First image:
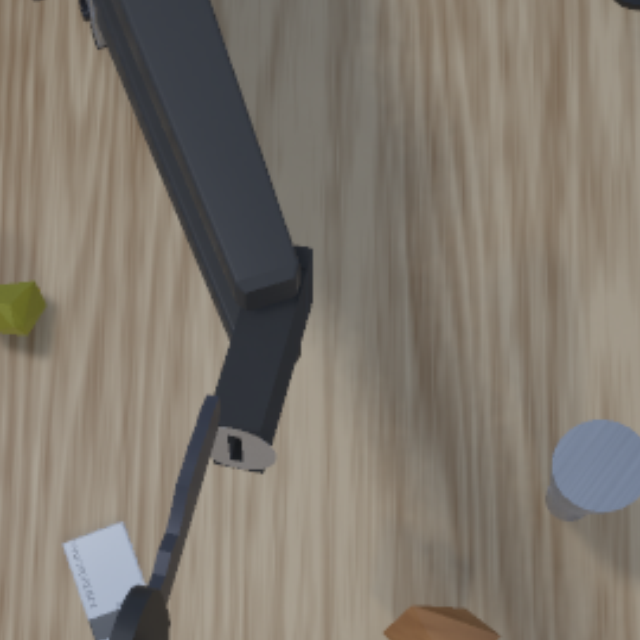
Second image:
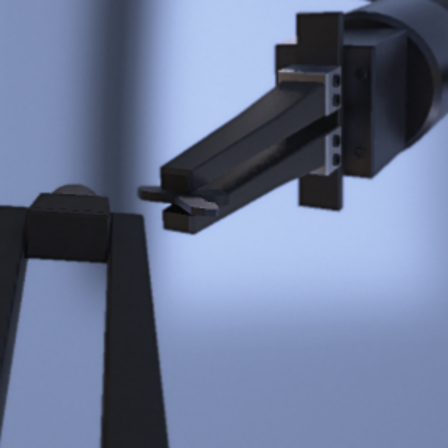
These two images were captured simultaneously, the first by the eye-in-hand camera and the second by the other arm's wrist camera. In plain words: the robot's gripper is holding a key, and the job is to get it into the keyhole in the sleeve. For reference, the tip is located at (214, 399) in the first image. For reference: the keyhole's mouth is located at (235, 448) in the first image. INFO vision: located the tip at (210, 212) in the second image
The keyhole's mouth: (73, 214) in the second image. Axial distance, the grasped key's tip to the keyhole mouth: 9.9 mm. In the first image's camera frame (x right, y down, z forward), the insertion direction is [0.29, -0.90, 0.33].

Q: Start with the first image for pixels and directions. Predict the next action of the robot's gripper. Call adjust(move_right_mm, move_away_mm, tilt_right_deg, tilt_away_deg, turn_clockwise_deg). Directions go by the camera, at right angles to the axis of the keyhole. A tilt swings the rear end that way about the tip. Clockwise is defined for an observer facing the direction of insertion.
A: adjust(5.5, 33.7, -1, -3, 0)
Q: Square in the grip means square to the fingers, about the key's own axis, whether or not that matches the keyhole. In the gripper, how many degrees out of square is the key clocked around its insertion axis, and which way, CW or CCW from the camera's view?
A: 8° CCW
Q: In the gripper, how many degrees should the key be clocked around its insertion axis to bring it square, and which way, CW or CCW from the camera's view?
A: 8° CW
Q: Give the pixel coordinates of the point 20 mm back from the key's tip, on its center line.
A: (177, 523)
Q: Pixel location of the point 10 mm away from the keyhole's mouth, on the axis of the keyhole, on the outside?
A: (220, 499)
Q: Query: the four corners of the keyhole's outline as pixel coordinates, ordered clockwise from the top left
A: (227, 434), (241, 437), (243, 462), (230, 459)
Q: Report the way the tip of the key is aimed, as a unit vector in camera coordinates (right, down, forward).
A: [0.28, -0.92, 0.28]
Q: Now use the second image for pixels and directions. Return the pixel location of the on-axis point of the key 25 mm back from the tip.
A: (193, 202)
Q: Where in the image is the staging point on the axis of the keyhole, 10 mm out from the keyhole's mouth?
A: (74, 209)
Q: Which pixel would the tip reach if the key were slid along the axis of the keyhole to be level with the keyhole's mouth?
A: (216, 217)
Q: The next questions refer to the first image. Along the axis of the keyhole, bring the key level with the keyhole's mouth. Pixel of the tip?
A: (231, 342)
